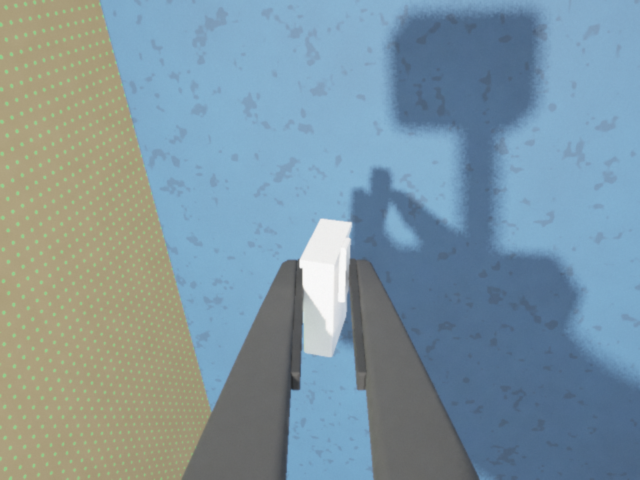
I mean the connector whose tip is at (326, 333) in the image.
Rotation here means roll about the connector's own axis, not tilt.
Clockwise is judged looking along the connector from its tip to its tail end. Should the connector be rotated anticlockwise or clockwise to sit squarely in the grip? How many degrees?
14° clockwise
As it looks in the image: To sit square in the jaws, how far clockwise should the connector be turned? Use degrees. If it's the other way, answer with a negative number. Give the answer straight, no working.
-14
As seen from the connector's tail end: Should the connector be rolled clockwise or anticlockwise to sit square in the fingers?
Anticlockwise
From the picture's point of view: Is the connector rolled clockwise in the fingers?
Yes
